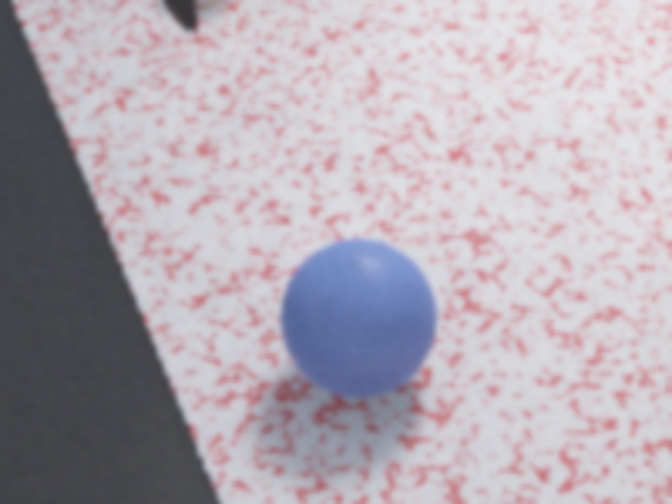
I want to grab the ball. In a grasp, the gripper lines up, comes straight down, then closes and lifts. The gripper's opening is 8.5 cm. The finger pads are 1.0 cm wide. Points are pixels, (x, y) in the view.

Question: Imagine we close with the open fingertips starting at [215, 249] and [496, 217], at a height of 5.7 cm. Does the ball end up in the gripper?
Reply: No.
